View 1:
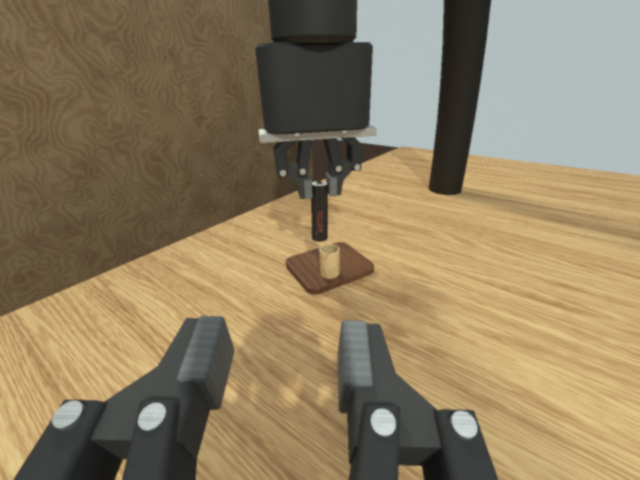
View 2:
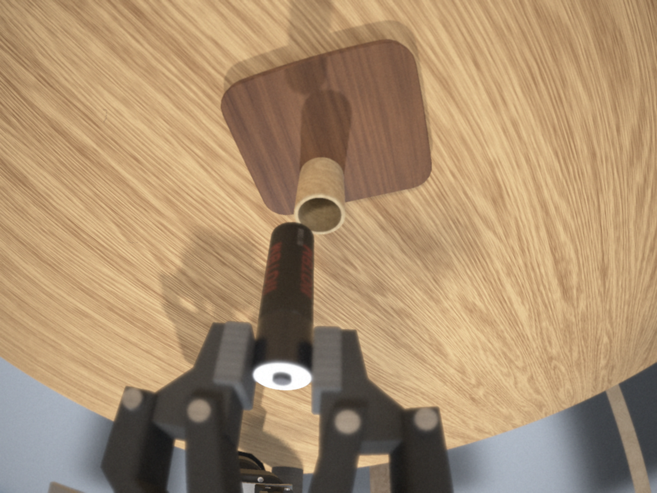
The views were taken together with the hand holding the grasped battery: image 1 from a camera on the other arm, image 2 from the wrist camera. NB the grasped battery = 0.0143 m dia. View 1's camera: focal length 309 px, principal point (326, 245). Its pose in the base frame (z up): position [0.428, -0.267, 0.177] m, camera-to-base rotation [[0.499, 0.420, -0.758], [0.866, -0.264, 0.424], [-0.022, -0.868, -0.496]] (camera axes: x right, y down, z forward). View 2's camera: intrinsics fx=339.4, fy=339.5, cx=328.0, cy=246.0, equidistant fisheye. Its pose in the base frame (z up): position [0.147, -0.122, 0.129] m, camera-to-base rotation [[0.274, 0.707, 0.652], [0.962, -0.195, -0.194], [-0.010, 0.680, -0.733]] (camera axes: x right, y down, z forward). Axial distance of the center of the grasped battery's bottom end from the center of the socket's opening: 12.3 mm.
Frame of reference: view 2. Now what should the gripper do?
Tilt the grasped battery's back end 2° away from the camera, pivoting on its tip. Move the grasped battery 8.5 mm right and 1.1 mm towards the camera. Then guide it straight in.
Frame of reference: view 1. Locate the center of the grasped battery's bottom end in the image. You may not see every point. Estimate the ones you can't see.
(319, 238)
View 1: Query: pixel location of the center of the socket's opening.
(329, 248)
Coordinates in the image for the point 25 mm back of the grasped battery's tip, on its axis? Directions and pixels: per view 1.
(319, 212)
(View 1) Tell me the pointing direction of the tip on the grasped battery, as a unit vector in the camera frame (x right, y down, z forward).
[0.00, 0.89, 0.46]
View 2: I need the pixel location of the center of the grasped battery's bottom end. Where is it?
(292, 238)
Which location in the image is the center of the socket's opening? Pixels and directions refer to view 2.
(319, 215)
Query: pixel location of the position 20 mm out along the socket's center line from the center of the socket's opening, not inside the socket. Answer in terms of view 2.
(317, 254)
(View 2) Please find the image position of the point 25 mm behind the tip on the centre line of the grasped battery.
(287, 296)
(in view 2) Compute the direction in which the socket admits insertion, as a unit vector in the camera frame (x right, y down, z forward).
[0.01, -0.68, 0.73]
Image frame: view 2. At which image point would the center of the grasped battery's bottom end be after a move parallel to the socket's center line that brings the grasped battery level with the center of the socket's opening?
(295, 215)
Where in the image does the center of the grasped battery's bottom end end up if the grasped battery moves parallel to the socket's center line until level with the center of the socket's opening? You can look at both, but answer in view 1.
(320, 250)
